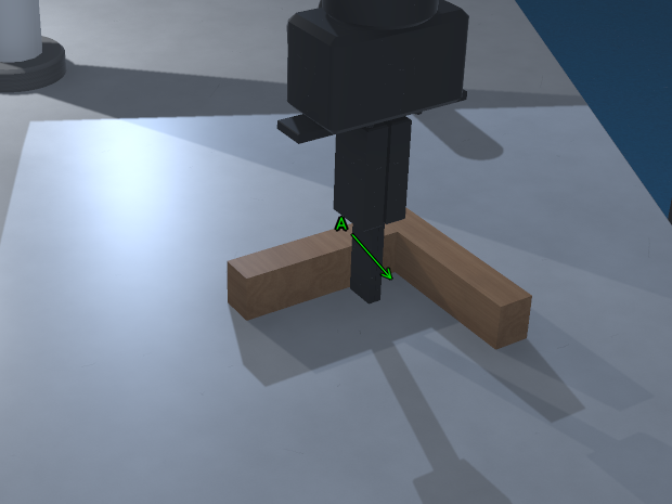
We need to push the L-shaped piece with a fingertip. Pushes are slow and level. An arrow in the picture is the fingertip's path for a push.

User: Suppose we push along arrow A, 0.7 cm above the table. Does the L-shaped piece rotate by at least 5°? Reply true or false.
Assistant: true
